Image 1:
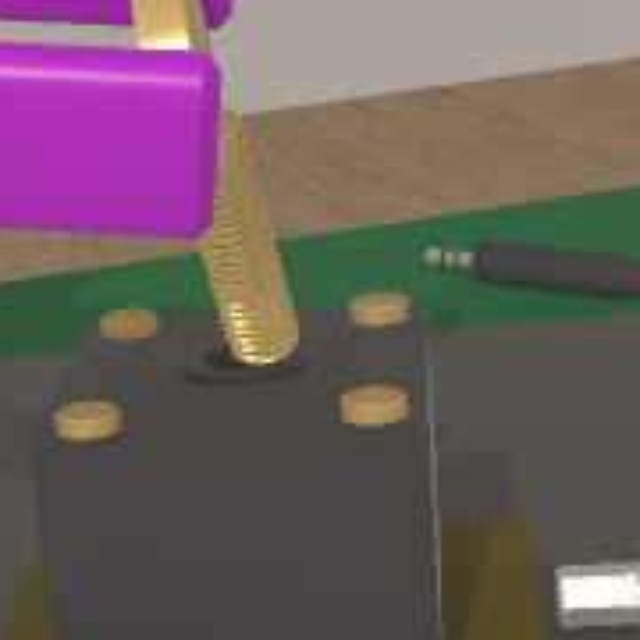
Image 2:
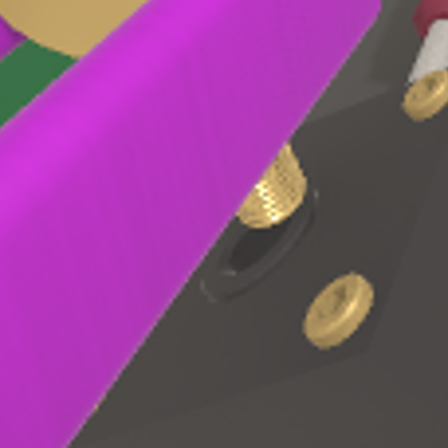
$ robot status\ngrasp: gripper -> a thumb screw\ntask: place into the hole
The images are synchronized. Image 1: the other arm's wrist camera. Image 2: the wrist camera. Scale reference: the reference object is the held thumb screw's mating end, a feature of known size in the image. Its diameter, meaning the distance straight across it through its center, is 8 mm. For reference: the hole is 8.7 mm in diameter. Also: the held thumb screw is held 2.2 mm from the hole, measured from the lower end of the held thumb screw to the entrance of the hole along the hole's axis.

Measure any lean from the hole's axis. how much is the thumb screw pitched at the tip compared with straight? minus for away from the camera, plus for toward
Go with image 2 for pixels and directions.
-24.1°

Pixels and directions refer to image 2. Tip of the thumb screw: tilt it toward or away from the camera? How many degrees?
Toward, 24.1°
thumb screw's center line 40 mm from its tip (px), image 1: (177, 47)
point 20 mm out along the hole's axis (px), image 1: (230, 182)
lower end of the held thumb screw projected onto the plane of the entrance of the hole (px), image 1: (267, 361)
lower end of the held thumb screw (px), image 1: (266, 342)
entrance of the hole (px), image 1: (244, 355)
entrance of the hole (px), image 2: (257, 235)
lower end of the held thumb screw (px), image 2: (272, 198)
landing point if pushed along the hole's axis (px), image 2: (283, 210)

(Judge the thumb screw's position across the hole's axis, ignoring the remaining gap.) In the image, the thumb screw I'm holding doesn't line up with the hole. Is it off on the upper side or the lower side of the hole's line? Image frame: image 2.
upper

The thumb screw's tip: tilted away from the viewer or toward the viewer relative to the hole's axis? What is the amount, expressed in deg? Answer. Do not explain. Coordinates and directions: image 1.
away, 24.0 degrees

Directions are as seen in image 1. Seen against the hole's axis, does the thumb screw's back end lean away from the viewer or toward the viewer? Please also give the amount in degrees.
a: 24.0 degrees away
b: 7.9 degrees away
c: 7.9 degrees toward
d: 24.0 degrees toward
d
